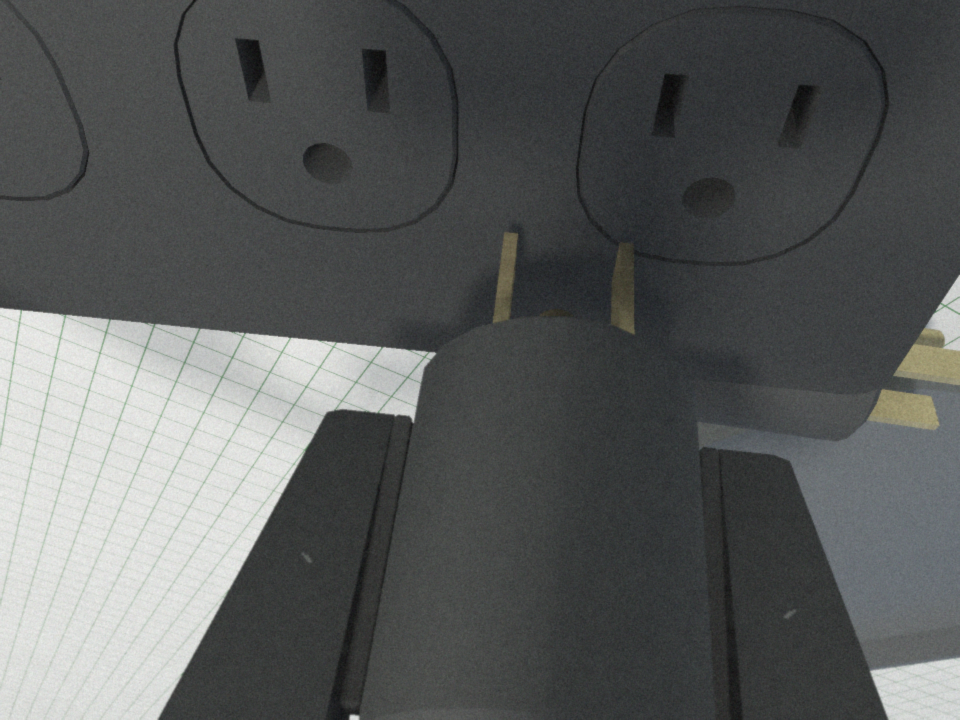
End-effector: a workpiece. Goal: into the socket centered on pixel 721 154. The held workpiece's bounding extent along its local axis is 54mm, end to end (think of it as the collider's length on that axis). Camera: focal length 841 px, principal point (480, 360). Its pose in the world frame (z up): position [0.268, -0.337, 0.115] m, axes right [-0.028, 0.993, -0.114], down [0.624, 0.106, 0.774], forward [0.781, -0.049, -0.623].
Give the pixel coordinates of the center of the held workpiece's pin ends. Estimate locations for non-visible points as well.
(561, 286)
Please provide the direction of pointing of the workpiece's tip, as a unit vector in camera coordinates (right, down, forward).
[0.11, -0.79, 0.61]
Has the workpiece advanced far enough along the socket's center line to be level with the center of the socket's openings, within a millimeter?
no
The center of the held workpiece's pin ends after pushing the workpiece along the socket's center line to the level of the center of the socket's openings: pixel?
(563, 262)
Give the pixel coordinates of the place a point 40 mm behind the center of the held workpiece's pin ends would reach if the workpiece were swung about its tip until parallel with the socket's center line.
(537, 612)
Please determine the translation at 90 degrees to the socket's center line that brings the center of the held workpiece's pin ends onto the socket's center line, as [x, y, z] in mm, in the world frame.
[-17.7, 14.6, 0.0]
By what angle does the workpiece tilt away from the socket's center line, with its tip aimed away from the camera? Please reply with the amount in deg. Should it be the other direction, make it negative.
-1
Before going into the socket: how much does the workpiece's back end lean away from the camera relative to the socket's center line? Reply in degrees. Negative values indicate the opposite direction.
1
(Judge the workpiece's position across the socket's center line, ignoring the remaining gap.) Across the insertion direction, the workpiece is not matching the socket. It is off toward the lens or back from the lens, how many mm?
Back from the lens, 14.9 mm.
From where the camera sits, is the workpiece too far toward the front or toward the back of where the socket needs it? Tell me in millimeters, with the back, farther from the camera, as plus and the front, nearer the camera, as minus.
+14.9 mm
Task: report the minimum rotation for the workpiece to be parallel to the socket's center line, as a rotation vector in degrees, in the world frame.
[0, -1, 0]
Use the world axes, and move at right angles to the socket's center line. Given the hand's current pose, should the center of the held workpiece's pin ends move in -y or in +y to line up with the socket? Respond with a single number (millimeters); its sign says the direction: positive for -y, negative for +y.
-14.6
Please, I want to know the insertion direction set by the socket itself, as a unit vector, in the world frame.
[0.00, 0.00, -1.00]
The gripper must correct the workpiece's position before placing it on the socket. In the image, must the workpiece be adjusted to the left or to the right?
To the right
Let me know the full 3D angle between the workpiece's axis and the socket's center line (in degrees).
1°
